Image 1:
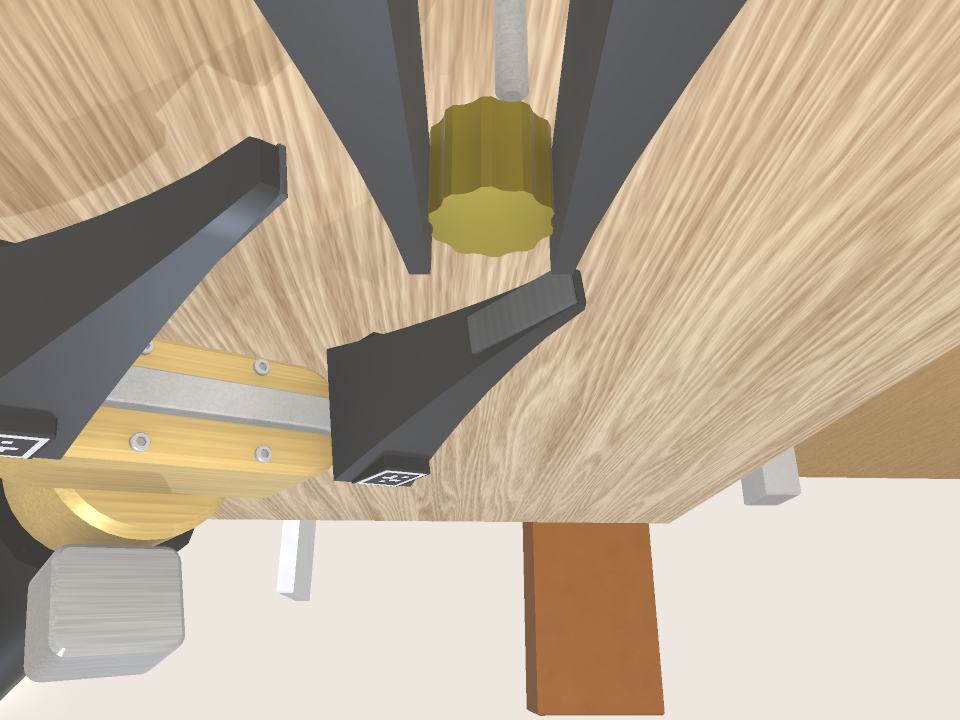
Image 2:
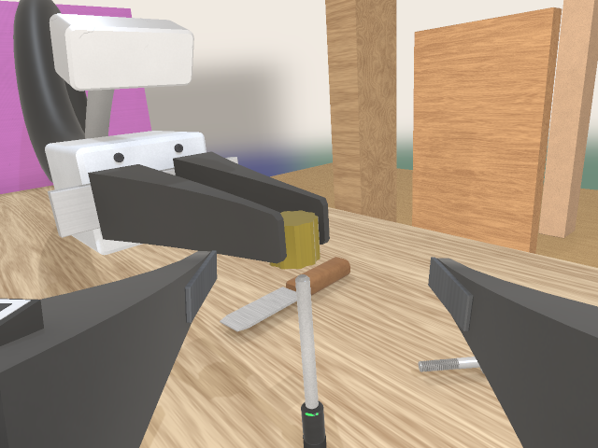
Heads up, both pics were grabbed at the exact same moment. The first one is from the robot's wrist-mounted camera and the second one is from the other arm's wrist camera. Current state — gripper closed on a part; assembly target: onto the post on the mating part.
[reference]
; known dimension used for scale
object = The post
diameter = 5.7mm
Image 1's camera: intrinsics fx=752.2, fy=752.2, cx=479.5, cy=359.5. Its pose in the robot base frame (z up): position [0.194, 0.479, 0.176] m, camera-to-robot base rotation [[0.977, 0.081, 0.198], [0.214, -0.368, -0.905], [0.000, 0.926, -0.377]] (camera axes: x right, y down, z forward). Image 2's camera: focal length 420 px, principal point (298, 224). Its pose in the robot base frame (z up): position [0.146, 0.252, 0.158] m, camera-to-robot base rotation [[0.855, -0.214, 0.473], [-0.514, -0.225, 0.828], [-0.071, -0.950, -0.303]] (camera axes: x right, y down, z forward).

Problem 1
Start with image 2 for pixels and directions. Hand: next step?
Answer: Move the part 2.6 mm right and 2.4 mm farther from the camera. Then guide it straight on.
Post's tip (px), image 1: (512, 97)
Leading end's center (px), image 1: (490, 139)
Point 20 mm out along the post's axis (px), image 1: (514, 198)
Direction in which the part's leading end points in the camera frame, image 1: [0.00, -0.93, 0.38]
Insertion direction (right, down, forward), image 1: [0.00, -0.93, 0.38]
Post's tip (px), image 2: (302, 276)
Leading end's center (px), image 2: (294, 258)
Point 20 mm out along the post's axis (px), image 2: (298, 227)
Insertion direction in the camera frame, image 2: [0.07, 0.95, 0.30]
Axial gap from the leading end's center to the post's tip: 8.5 mm
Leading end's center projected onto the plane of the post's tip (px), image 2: (295, 279)
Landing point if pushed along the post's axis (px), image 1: (490, 97)
